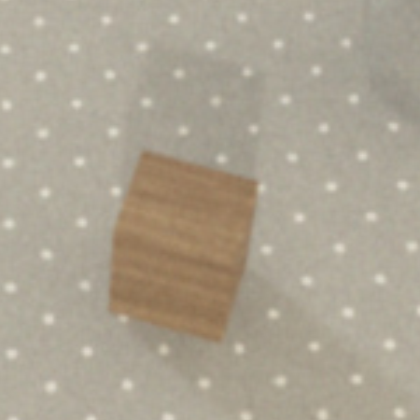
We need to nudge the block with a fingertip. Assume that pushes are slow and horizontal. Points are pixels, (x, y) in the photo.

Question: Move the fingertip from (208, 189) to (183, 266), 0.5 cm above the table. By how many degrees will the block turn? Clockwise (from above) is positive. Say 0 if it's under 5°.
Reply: 0
